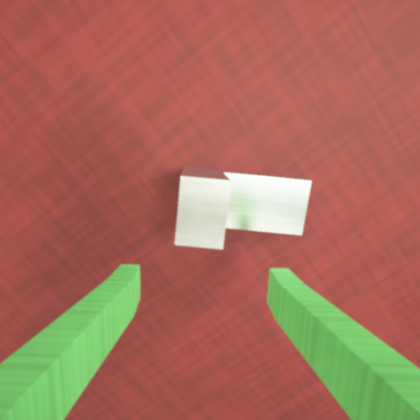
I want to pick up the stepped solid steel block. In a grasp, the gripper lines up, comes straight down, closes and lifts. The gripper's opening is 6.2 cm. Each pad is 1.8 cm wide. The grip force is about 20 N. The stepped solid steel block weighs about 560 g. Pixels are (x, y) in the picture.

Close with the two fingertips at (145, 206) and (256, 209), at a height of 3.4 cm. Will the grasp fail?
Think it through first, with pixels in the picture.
Way in: clear.
The fingers overlap it by 2.1 cm from their tips.
Width at the pads: 2.5 cm
Once gripped, the pads press on it head-on.
Weight: about 560 g
Center of mass: (223, 202), 1.4 cm horizontally from the middle of where it's gripped
The pads can hold that.
Answer: No
